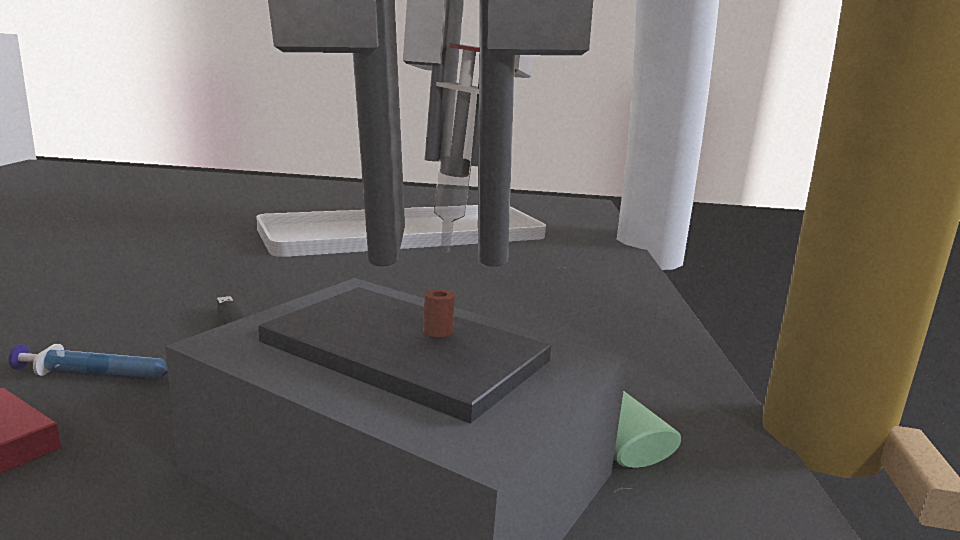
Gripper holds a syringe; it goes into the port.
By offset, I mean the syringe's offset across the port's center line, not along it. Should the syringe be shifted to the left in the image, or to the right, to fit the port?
It should be shifted to the left.

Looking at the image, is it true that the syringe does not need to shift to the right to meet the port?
Yes

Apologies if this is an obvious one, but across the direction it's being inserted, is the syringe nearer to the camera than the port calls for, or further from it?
further

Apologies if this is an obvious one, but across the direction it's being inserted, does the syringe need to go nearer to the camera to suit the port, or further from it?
nearer

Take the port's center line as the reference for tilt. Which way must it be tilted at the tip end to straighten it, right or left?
right
